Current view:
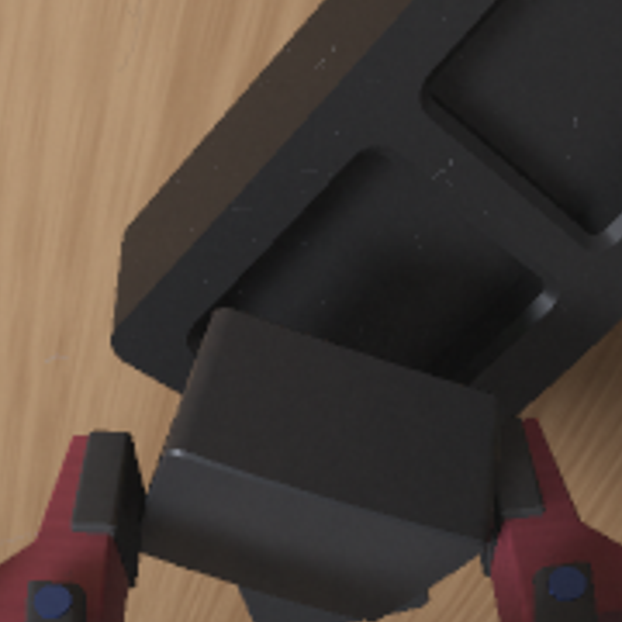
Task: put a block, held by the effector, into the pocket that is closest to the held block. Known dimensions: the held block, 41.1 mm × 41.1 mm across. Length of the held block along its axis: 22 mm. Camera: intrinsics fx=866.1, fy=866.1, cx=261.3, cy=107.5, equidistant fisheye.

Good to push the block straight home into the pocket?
No. Swing the block's tail end 22 deg to the right and 13 deg toward the viewer, pivoting on its leading end. Roll it 24 deg clockwise, as seen from its tail end. Shift the block 12.4 mm to the right and 4.8 mm toward the viewer. Then slide it straight in.

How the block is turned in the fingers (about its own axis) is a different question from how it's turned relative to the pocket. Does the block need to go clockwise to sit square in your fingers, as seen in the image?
No

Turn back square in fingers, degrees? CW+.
-18°

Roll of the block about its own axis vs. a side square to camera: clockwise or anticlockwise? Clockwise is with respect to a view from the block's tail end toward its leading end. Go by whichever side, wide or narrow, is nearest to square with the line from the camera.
Clockwise
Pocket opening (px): (379, 319)
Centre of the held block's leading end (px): (321, 419)
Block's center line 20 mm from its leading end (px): (291, 540)
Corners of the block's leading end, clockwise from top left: (221, 303), (504, 397), (396, 503), (171, 431)
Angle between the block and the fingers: 17 deg
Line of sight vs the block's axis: 61 deg
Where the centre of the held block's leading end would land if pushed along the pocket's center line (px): (309, 362)
